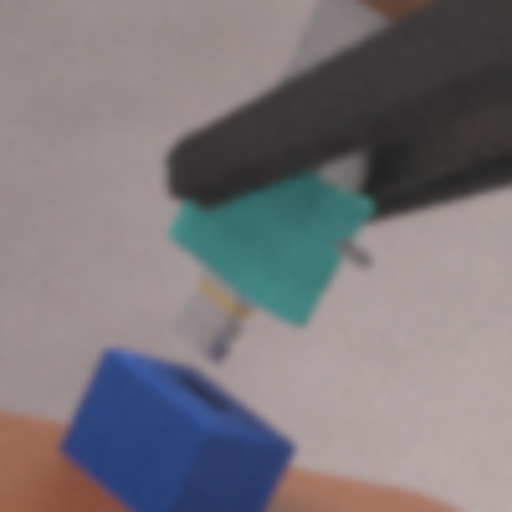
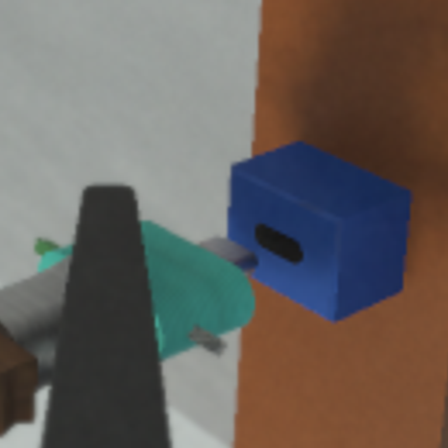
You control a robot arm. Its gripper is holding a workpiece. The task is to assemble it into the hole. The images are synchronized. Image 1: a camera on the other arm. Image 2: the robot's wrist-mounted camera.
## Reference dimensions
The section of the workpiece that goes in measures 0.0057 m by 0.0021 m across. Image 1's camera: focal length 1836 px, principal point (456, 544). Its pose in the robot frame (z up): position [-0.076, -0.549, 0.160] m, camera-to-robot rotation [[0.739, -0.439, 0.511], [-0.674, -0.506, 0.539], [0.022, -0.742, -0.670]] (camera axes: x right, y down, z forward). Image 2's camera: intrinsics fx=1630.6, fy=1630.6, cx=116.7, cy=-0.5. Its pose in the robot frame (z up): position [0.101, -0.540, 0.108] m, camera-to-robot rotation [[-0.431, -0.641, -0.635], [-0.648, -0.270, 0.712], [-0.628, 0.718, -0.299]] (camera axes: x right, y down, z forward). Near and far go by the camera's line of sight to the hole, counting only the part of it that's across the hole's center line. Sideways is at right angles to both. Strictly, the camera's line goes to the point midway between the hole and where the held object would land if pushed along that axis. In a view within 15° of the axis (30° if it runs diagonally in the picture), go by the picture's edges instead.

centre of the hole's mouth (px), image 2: (278, 243)
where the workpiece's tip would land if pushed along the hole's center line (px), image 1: (180, 381)
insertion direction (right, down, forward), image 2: [0.76, -0.19, 0.62]

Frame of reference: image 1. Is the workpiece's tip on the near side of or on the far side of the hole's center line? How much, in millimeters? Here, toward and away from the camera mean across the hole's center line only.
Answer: far side, 0.7 mm

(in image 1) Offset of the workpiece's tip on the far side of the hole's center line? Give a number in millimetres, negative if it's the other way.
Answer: 0.7
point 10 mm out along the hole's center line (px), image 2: (196, 277)
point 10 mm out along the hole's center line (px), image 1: (258, 281)
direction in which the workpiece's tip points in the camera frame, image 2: [0.74, -0.16, 0.66]

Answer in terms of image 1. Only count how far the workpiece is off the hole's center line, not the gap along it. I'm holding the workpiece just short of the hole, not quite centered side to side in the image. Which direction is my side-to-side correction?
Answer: Rightward.

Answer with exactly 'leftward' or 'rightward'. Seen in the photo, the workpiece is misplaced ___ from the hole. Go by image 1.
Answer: leftward

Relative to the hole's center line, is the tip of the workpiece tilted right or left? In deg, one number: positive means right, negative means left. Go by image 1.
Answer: -3.1

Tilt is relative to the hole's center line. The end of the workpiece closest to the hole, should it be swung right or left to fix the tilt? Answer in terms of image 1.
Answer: It should be swung right.
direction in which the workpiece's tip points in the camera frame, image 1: [-0.51, 0.83, 0.22]
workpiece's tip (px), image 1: (197, 346)

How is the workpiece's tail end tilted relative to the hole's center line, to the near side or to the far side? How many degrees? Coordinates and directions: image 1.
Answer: far side, 0.3 degrees

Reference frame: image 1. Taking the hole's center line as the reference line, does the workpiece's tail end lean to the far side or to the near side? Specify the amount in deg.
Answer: far side, 0.3 degrees
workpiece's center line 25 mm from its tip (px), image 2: (19, 337)
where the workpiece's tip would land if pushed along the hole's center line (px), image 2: (261, 243)
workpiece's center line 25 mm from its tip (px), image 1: (354, 62)
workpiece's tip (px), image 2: (237, 253)
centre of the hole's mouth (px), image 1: (203, 394)

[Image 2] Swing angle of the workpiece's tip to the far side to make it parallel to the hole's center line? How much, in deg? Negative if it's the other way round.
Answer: -3.0

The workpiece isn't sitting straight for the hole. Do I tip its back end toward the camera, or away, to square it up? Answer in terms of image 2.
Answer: Away

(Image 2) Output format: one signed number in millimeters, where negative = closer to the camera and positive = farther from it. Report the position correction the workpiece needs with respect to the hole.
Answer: -2.1

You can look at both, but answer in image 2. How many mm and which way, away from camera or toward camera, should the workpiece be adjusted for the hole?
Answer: 2.1 mm toward the camera.
